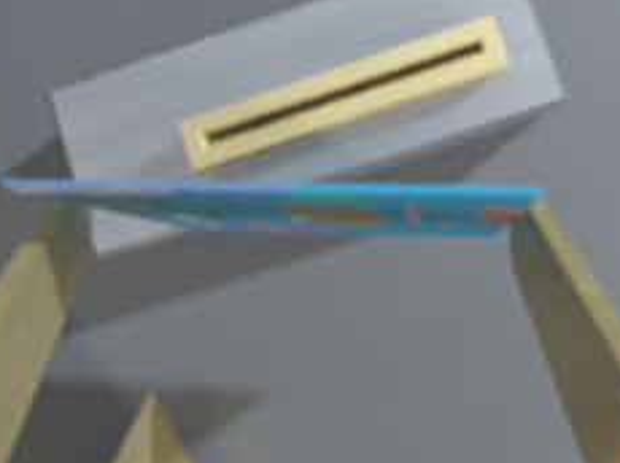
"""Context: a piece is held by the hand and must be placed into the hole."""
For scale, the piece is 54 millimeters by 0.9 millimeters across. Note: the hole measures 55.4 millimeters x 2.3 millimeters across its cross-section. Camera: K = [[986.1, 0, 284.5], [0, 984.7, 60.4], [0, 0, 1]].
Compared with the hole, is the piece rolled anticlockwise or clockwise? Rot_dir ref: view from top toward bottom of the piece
Clockwise
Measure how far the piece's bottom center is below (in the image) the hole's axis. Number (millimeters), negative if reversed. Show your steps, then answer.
Bottom at [342, 231], hole at [341, 93]
Gap along the axis ≈ 2.6 mm
Pushed straight in, it lands at [343, 231]
Its miss has a component of 137.5 px toward the bottom of the picture
Scale that way ≈ 5.37 px/mm
Offset = 137.5 / 5.37 = 25.6 mm
Final answer: +25.6
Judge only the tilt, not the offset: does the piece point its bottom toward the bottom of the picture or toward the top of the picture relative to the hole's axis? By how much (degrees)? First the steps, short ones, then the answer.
Bottom at [342, 231]
50 mm back along its center line: [306, 212]
If it were straight, that would be at [315, 249]
The difference has a component of 36.1 px toward the top of the picture
At about 7.59 px/mm, that's 36.1 / 7.59 = 4.8 mm
Its top leans asin(4.8 / 50) = 6° that way, so its bottom points toward the bottom of the picture
Final answer: Down, 6°
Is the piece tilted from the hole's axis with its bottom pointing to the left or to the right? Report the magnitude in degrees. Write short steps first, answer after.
Bottom at [342, 231]
50 mm back along its center line: [306, 212]
If it were straight, that would be at [315, 249]
The difference has a component of 8.7 px to the left
At about 7.46 px/mm, that's 8.7 / 7.46 = 1.2 mm
Its top leans asin(1.2 / 50) = 1° that way, so its bottom points to the right
Final answer: Right, 1°
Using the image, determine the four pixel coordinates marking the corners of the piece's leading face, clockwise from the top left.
[205, 226], [484, 232], [484, 237], [205, 231]
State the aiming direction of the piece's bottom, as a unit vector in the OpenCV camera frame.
[0.15, 0.22, 0.96]
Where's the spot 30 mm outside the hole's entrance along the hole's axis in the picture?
[327, 76]
